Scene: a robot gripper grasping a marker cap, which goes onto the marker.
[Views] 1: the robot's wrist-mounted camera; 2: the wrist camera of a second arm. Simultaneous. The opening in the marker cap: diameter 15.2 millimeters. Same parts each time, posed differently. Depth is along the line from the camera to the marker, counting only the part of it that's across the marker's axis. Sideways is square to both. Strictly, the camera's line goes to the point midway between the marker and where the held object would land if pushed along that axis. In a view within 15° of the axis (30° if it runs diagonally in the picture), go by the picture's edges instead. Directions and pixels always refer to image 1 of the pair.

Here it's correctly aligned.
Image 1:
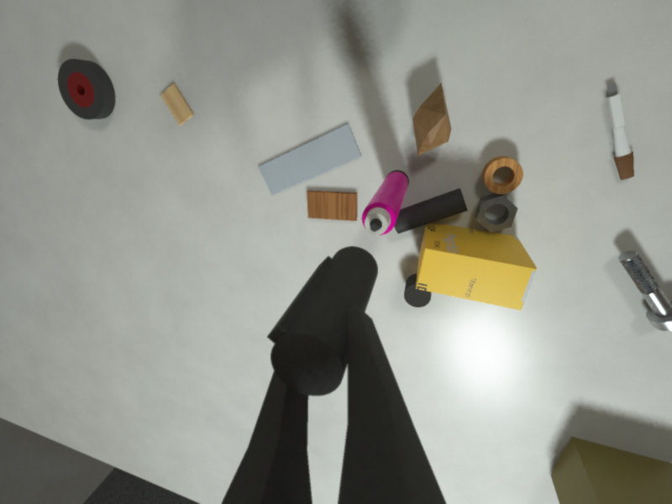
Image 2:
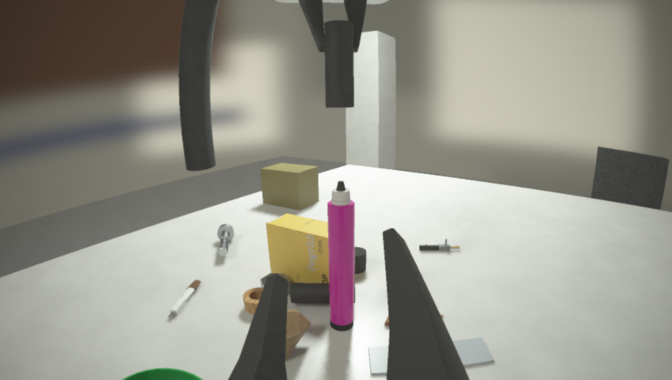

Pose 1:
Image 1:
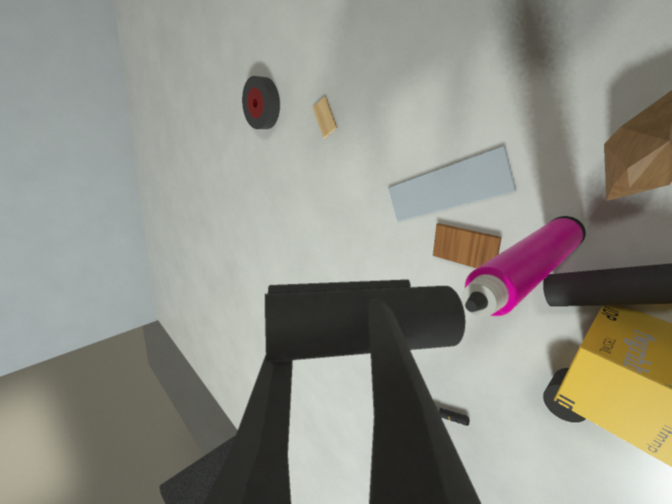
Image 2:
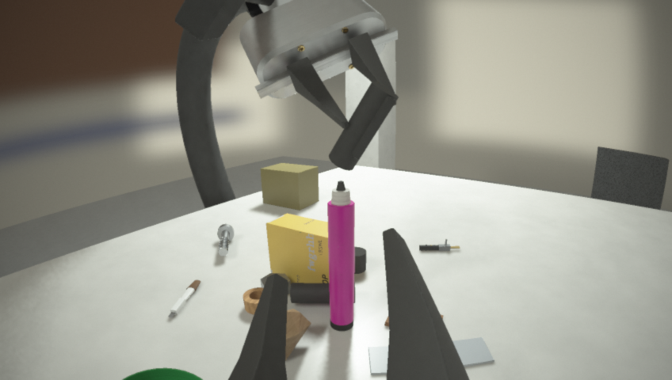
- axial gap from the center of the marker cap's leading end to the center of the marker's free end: 13.6 mm

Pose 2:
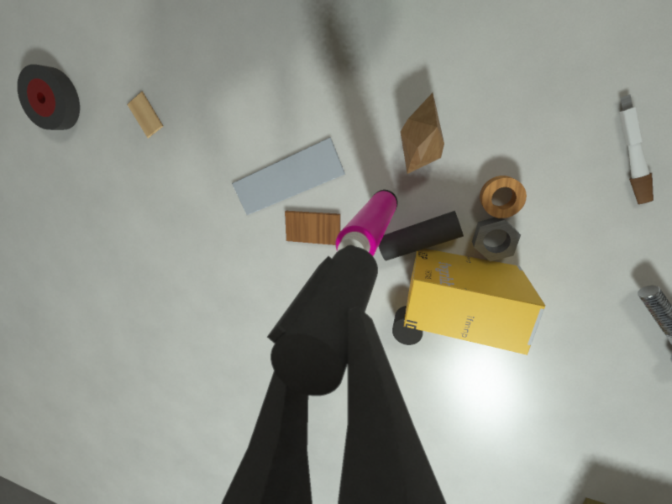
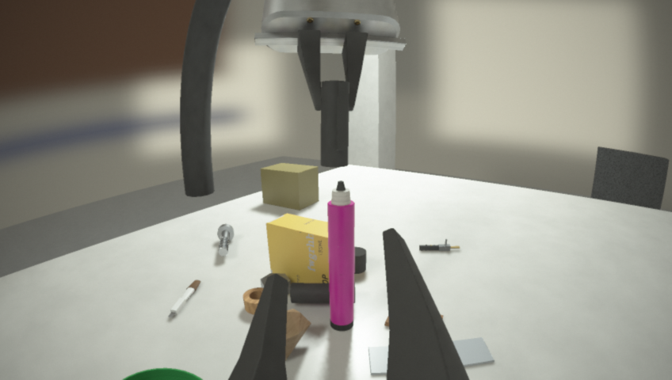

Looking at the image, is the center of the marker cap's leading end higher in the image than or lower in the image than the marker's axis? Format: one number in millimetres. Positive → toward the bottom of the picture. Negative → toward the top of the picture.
+0.6
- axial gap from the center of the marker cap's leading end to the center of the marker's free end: 10.4 mm

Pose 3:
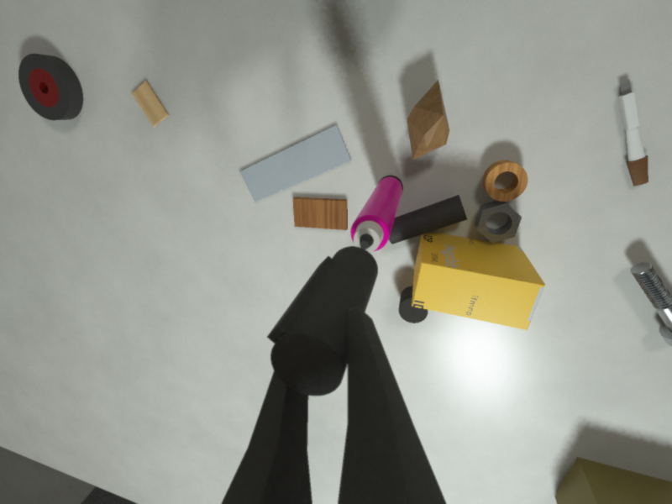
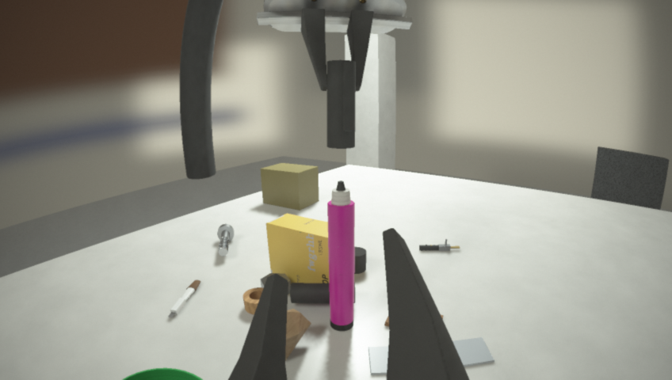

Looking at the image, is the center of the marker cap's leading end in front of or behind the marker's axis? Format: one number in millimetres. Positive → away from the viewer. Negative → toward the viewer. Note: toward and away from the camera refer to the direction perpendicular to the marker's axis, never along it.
+0.5
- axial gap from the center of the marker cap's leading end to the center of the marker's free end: 23.5 mm
